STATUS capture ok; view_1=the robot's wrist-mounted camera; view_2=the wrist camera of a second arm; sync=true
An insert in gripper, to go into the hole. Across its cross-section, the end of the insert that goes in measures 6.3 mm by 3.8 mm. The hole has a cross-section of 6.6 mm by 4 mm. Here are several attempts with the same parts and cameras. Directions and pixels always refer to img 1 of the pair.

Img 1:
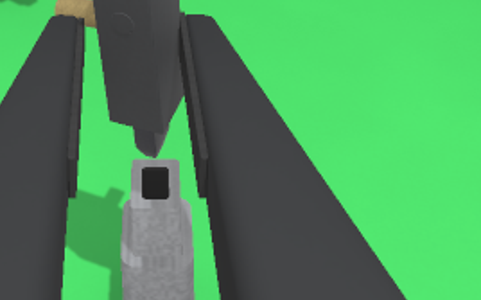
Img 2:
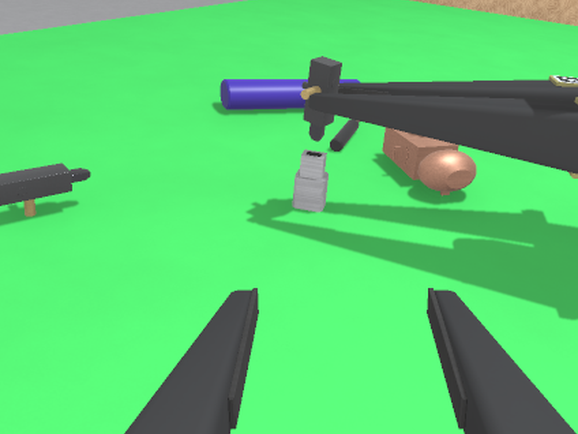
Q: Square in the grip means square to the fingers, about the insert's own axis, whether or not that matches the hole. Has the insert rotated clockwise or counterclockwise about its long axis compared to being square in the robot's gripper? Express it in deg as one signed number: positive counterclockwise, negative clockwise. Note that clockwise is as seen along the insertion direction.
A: -25
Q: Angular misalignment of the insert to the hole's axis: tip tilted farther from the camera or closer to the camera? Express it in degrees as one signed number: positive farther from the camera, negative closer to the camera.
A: 3
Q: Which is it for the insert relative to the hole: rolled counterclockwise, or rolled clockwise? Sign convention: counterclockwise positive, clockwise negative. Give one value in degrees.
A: -23
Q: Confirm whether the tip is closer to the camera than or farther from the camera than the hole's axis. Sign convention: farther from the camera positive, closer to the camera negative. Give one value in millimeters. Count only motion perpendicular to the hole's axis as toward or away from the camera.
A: 0.0
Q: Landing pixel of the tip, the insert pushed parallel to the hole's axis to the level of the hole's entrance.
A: (155, 182)

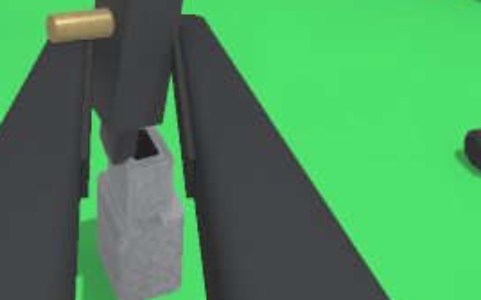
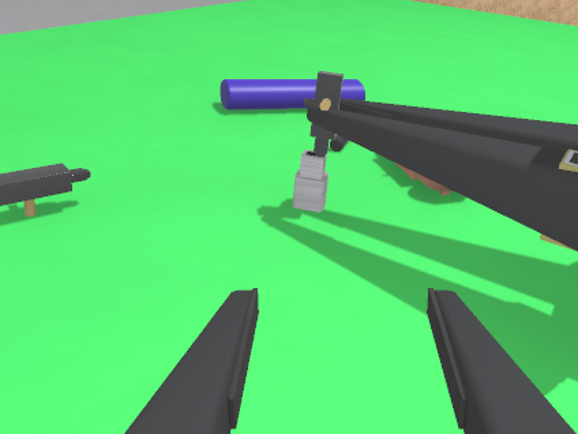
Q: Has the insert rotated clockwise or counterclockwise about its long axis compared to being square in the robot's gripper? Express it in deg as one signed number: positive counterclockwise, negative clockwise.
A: 25
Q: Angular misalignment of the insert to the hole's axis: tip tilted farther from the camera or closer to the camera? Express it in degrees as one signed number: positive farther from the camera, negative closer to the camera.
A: -2
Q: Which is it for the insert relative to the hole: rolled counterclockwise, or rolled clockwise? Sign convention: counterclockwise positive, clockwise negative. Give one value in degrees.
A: 6
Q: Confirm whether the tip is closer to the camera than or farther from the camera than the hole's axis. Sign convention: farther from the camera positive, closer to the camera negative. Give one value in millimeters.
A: -5.7
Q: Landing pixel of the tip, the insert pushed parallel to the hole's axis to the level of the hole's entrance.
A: (114, 166)

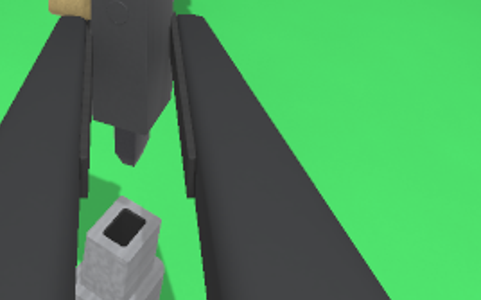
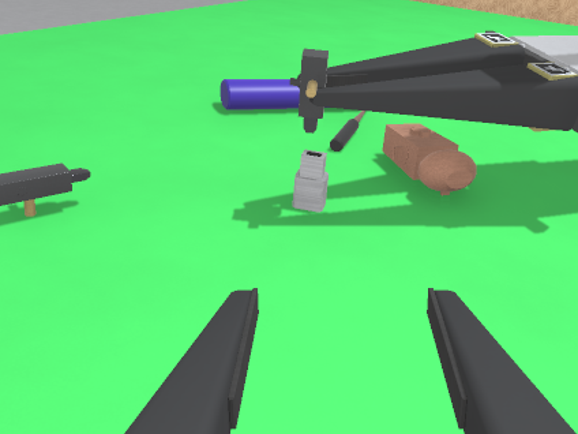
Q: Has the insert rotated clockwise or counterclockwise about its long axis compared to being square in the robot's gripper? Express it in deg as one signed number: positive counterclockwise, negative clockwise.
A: -25
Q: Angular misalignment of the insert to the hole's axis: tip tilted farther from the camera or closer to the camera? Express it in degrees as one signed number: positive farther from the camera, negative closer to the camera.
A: -3
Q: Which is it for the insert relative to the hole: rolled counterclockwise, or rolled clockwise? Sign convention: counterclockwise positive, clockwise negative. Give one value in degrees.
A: 8
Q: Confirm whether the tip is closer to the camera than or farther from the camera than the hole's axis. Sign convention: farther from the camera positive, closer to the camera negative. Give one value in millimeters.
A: 3.3
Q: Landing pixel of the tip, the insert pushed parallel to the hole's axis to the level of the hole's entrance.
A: (124, 211)

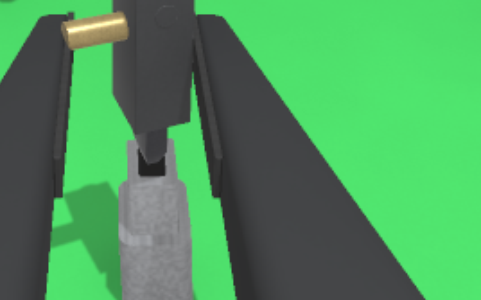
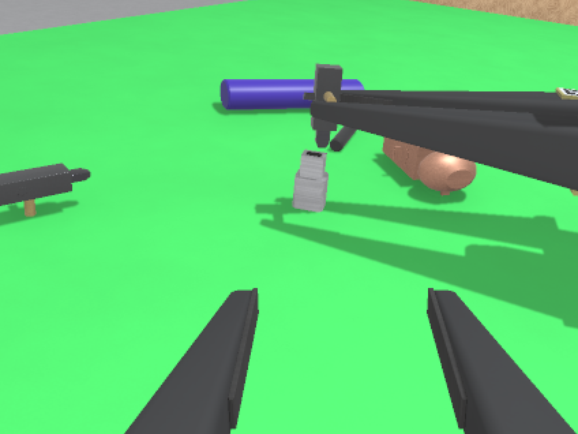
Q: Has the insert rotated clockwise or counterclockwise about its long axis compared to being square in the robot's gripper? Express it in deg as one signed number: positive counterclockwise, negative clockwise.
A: 19
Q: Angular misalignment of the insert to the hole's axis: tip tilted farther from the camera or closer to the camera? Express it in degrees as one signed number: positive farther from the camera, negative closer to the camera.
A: -1
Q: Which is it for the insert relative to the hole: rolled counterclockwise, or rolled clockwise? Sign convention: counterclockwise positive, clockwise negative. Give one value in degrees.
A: 19
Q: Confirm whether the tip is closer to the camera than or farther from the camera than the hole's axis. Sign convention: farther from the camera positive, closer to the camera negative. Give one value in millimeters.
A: -3.3
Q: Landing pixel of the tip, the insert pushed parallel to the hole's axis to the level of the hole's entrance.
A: (150, 175)

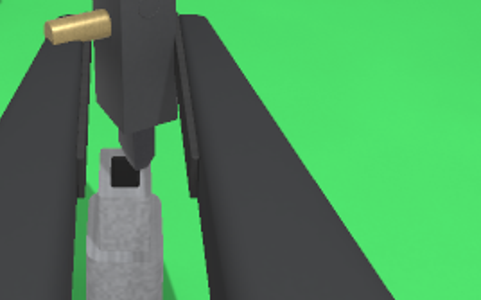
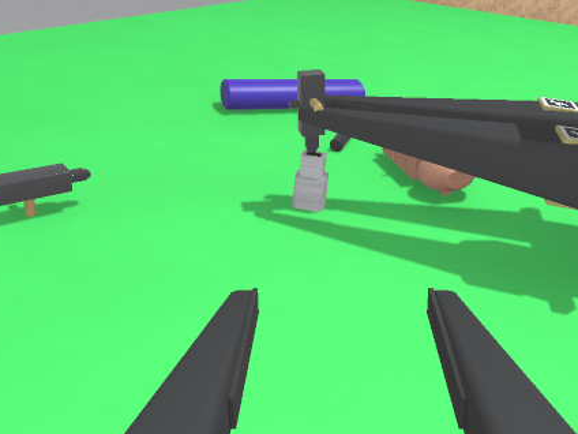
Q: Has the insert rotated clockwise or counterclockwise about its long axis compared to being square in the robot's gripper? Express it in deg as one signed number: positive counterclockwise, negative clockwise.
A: 25
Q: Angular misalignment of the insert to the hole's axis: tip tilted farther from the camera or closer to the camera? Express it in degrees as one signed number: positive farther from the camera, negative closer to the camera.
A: -6
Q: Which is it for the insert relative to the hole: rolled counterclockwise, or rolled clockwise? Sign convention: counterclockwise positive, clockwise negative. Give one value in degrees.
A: 26
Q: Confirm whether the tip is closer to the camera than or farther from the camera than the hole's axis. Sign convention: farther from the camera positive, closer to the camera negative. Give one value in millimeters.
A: 1.6
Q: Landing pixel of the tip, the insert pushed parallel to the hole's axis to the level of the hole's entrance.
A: (137, 165)
